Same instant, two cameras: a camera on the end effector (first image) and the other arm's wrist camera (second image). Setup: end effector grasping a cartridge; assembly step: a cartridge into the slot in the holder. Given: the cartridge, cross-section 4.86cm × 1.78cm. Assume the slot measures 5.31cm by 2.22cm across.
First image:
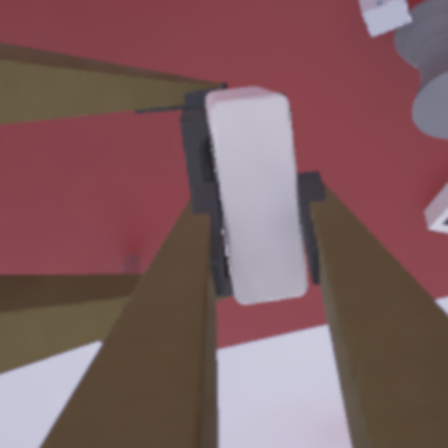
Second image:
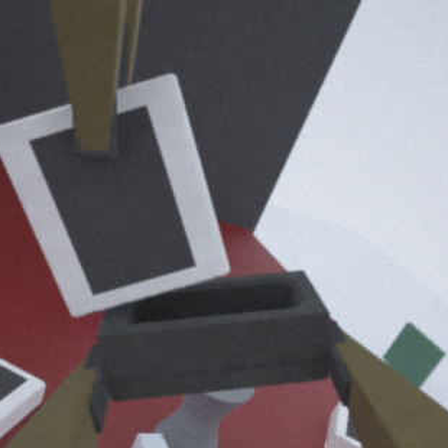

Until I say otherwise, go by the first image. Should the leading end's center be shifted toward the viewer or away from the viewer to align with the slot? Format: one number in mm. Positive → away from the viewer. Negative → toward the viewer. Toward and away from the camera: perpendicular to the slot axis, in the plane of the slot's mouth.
+17
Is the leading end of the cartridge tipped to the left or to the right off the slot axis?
Left
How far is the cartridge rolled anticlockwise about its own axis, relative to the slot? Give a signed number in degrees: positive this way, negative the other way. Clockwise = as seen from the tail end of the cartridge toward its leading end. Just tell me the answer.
+0.6
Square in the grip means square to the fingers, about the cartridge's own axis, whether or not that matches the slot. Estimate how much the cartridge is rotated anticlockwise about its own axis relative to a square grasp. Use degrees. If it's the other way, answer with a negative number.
+0.7
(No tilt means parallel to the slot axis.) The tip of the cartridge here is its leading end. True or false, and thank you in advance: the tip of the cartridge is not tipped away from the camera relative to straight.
False
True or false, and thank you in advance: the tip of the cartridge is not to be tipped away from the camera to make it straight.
True
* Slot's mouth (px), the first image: (245, 210)
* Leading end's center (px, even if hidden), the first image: (243, 166)
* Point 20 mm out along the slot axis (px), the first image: (247, 237)
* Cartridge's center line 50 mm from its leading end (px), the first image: (260, 201)
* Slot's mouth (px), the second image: (211, 298)
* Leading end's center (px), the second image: (152, 288)
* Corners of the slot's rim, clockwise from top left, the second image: (129, 293), (289, 277), (303, 304), (121, 322)
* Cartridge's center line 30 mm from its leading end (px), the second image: (117, 189)
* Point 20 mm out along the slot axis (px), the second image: (204, 235)
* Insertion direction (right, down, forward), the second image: [0.07, 0.87, 0.49]
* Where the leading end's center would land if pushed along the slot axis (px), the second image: (155, 303)
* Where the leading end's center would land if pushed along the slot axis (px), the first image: (242, 161)
